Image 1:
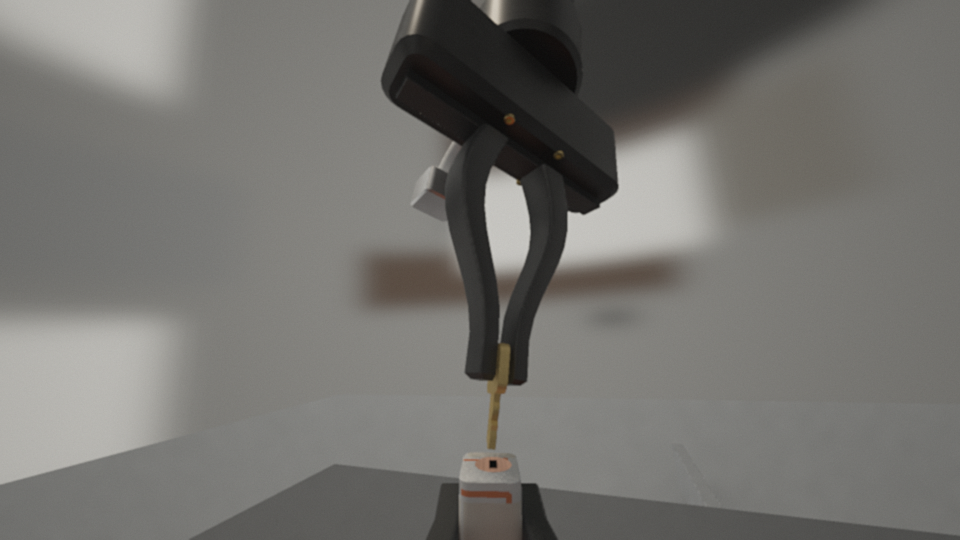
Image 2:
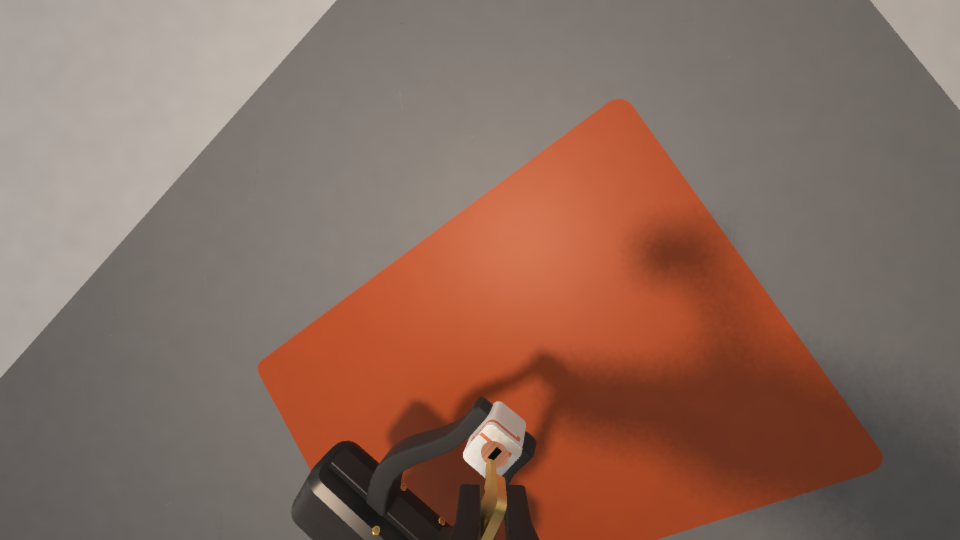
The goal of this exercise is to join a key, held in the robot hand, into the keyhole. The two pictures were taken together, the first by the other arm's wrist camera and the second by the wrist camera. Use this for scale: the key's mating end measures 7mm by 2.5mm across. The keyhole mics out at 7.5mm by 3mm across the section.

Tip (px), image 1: [491, 449]
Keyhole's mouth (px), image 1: [493, 464]
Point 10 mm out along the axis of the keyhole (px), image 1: [493, 434]
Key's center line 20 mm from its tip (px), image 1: [496, 389]
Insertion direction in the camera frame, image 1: [0.00, 0.98, -0.18]
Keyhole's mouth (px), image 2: [494, 454]
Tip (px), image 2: [489, 463]
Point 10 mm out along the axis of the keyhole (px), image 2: [490, 470]
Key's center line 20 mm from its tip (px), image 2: [490, 494]
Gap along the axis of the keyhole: 5.3 mm
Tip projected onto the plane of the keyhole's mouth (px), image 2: [492, 455]
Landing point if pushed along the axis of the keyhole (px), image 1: [491, 465]
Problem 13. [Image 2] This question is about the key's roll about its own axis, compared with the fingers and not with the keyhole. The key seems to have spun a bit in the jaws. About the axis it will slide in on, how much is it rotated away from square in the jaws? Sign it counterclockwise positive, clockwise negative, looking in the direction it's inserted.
-25°
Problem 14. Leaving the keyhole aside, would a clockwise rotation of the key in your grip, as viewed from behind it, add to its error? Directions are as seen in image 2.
Yes
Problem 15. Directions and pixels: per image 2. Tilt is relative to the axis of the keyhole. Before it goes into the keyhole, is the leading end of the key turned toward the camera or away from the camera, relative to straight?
away
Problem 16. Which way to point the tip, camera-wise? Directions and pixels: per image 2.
Toward the camera.
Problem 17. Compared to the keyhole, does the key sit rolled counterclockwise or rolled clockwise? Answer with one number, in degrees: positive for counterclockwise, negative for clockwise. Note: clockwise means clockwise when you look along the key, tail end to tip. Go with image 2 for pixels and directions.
12
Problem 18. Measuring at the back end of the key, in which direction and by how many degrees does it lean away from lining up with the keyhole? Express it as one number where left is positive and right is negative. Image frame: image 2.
-10°
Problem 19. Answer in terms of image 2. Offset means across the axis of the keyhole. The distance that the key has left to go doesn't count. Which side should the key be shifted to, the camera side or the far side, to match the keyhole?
The camera side, 0.9 mm.
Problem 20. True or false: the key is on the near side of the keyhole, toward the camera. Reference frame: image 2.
False
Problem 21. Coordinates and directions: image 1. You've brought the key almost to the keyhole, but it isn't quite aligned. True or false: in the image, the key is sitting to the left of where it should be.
True
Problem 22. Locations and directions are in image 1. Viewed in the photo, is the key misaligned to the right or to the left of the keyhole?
Left
